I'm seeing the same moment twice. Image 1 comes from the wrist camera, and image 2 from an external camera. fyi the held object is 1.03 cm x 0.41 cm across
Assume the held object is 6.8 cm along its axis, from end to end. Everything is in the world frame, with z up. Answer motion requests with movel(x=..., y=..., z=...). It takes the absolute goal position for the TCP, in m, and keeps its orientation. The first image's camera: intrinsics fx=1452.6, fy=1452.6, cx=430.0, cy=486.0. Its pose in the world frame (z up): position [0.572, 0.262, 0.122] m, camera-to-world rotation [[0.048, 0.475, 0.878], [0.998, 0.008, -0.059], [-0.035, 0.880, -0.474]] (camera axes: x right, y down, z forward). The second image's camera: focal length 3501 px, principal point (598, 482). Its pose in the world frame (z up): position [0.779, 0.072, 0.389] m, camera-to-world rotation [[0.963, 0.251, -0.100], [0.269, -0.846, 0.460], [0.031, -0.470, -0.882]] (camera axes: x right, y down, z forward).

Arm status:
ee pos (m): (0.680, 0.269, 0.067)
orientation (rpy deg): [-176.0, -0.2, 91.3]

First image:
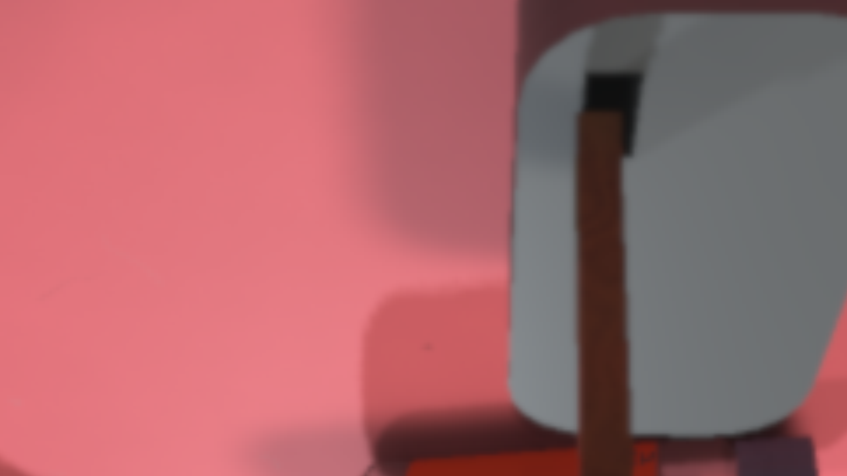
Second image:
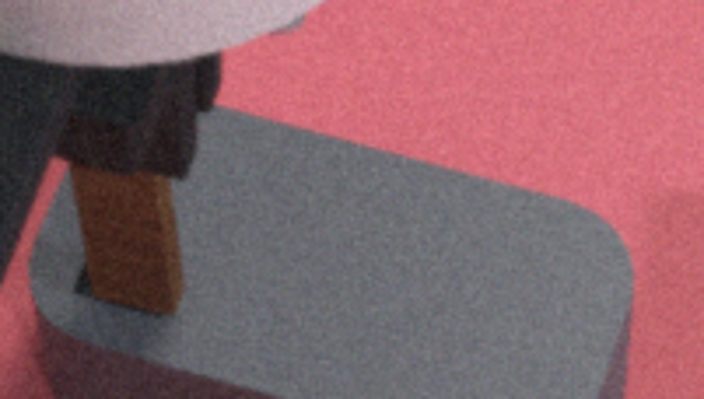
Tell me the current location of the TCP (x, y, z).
(0.680, 0.269, 0.067)

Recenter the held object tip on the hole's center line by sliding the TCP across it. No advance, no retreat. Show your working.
Now at (0.680, 0.269, 0.067)
Move by (-0.002, 0.001, 0.000)
x: 0.680 - 0.002 = 0.678
y: 0.269 + 0.001 = 0.270
z: 0.067 + 0.000 = 0.067
=> movel(x=0.678, y=0.270, z=0.067)

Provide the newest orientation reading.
[-176.0, -0.2, 91.3]
